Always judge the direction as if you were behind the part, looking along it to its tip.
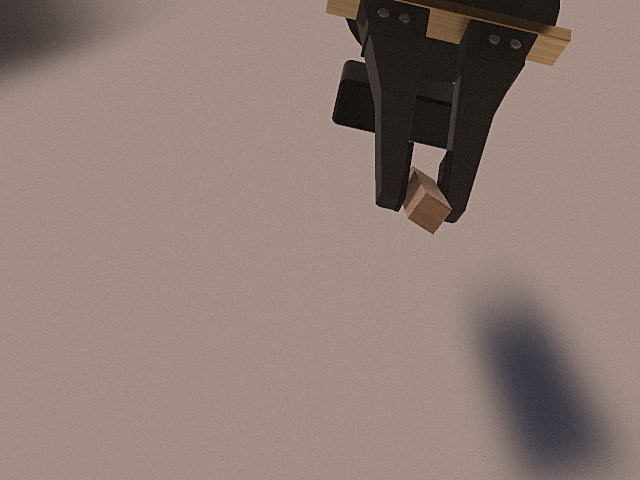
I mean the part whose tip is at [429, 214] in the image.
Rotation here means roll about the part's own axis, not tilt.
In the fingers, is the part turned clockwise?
No
